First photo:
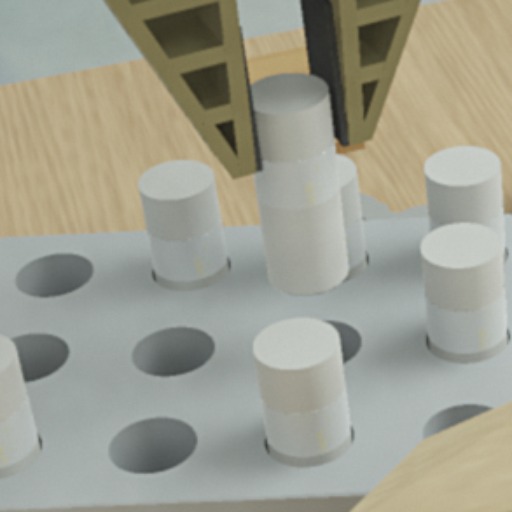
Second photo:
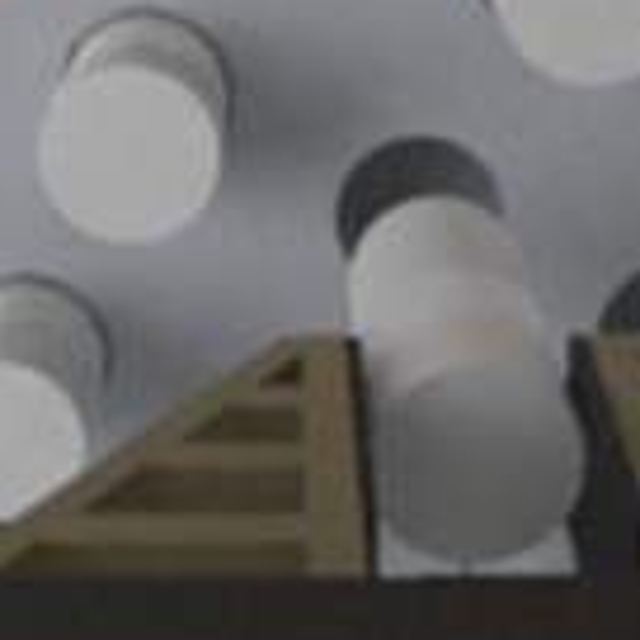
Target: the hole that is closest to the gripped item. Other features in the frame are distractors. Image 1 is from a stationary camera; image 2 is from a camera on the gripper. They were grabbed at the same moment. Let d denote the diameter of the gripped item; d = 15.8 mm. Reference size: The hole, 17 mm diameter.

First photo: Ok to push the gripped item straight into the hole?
Yes. It's lined up and straight, so push it straight in.
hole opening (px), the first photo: (320, 344)
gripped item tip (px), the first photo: (308, 275)
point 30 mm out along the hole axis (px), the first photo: (303, 220)
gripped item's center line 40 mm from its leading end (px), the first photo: (286, 97)
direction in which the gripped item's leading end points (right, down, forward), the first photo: [0.06, 0.81, 0.59]
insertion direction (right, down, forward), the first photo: [0.06, 0.81, 0.59]
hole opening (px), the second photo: (419, 217)
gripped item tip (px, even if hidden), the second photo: (436, 276)
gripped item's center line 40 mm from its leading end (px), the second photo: (475, 462)
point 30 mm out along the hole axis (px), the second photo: (442, 325)
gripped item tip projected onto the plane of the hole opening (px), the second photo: (423, 219)
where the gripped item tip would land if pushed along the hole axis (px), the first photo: (317, 344)
